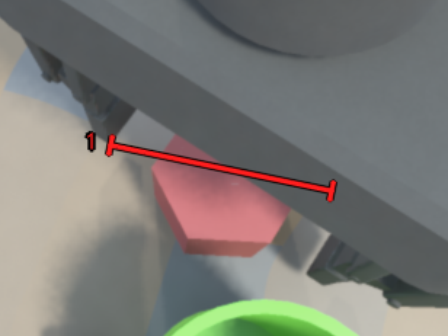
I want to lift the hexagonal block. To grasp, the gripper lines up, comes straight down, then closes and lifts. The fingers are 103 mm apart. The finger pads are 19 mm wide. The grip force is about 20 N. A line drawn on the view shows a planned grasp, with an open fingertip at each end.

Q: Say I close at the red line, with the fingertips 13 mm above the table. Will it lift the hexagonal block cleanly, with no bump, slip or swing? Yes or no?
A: Yes
